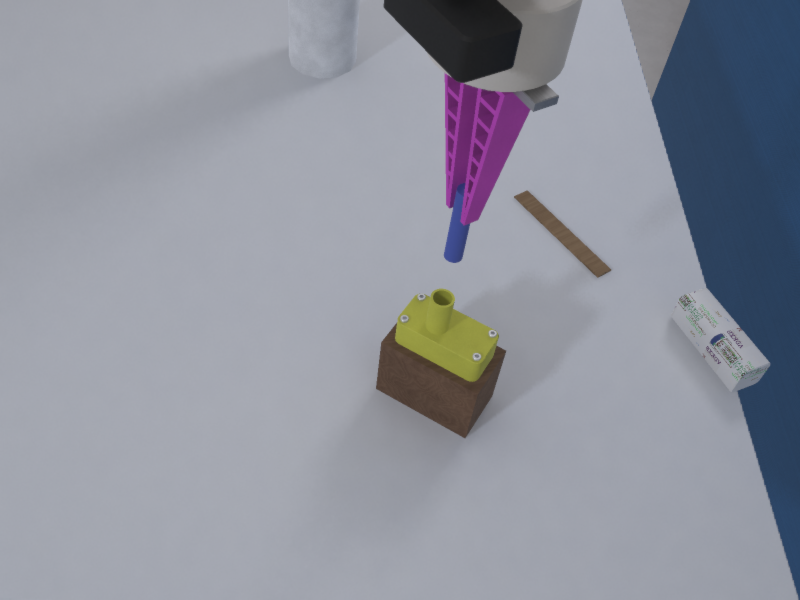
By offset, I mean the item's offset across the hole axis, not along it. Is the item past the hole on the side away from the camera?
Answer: Yes

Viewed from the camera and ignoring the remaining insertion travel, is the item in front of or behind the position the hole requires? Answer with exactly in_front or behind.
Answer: behind

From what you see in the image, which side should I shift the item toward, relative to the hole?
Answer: The left

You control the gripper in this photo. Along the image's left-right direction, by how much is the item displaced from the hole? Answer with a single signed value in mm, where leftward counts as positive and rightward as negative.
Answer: -1.5 mm
